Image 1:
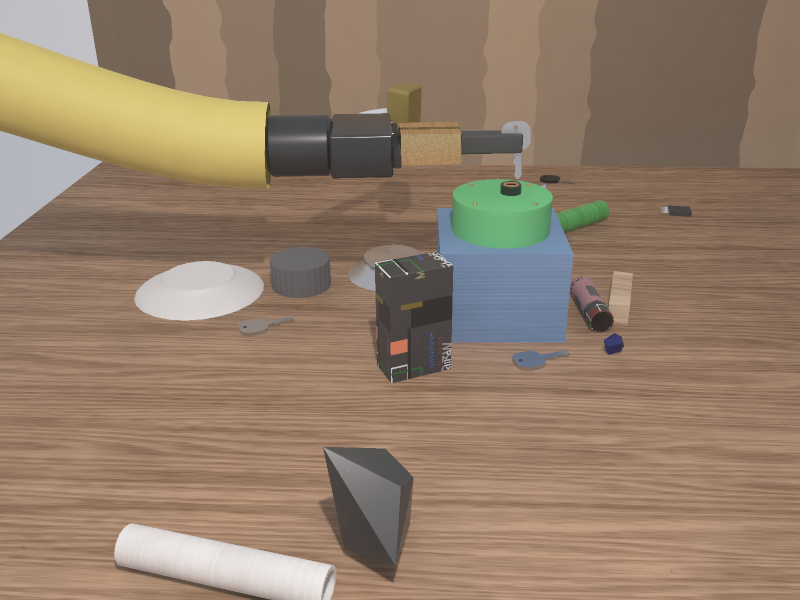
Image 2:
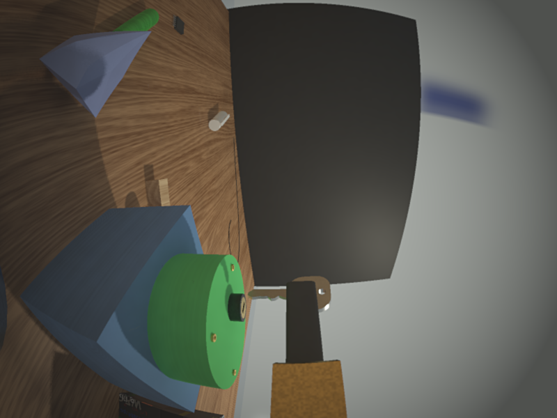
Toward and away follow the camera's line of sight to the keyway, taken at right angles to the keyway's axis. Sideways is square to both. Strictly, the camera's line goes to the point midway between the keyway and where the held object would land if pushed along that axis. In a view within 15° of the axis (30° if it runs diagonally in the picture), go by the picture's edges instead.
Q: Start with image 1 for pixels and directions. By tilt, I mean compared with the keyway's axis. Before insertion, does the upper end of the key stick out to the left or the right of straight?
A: left
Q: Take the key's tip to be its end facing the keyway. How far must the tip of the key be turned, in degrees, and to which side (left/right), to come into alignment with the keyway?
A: 5 degrees, left
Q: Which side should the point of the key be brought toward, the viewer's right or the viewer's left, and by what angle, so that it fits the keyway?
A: The viewer's left, 5°
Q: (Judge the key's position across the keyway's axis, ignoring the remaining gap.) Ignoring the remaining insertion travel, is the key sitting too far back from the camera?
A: Yes.
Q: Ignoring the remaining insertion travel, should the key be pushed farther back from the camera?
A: No.
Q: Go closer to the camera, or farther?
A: Closer.
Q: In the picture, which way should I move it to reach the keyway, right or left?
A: left
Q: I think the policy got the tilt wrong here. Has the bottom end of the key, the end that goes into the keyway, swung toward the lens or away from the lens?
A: toward
